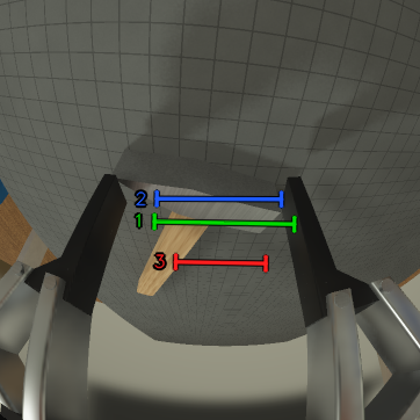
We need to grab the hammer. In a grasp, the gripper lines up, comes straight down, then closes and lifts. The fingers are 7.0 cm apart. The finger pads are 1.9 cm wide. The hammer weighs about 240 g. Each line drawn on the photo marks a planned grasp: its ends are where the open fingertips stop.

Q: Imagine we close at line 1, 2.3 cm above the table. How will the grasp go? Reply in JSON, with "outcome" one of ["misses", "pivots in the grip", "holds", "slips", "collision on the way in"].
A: {"outcome": "misses"}
